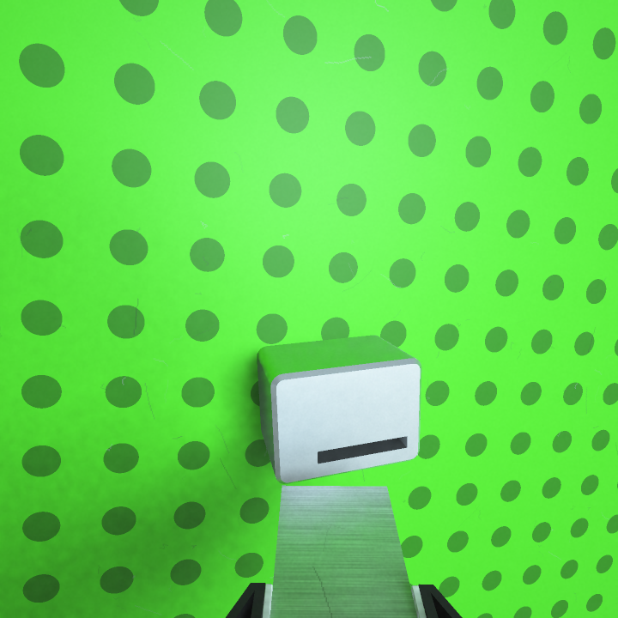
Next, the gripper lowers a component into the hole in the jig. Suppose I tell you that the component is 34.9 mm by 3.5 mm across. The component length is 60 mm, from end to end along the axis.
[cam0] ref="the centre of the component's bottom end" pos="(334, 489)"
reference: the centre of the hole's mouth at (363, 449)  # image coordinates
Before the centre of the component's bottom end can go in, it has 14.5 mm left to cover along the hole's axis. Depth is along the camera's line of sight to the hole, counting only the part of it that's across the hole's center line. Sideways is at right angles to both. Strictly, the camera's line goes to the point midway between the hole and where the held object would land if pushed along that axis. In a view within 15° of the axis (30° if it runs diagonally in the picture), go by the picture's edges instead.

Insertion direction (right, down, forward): [-0.26, -0.18, 0.95]
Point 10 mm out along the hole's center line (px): (374, 464)
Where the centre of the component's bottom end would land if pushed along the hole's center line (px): (321, 465)

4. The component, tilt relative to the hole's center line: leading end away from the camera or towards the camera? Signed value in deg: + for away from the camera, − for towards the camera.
0

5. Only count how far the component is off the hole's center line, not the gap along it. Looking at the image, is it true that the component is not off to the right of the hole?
Yes

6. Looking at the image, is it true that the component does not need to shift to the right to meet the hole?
No

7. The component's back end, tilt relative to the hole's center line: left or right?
Left

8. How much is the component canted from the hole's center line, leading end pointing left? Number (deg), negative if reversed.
-18
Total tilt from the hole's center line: 18 deg
